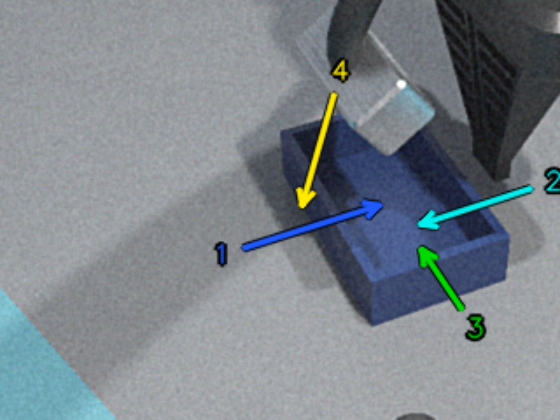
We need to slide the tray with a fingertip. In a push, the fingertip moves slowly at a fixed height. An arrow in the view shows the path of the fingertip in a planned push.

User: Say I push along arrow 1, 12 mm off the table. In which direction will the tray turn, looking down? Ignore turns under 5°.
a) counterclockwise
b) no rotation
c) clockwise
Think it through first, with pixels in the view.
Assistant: The push goes from [244, 247] to [379, 205].
In the view, it goes mostly right.
The center of mass is at [388, 208]. Projected to the push's height, it's at [388, 203].
The push's line passes through the center of mass.
Pushing right, through the center of mass, slides it with almost no turn.
Answer: b
